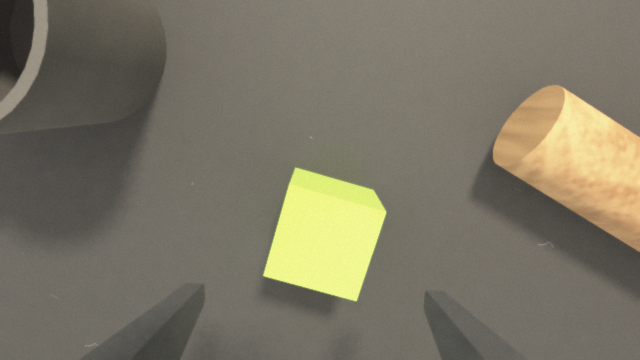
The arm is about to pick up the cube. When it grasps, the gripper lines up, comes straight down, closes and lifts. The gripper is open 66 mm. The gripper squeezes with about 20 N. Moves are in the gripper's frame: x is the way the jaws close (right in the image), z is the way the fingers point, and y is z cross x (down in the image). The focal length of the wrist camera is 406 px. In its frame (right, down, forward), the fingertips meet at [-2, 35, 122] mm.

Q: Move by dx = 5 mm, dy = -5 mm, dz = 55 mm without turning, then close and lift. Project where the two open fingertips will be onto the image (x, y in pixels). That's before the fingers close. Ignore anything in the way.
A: [250, 223] and [403, 227]

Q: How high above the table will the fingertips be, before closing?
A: 29 mm

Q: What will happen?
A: It's held firmly, and lifts cleanly.

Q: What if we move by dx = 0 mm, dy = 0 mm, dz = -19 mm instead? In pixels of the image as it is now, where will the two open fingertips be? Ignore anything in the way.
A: [184, 326] and [442, 334]

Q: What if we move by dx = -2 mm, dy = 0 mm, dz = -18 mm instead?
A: [176, 324] and [432, 332]
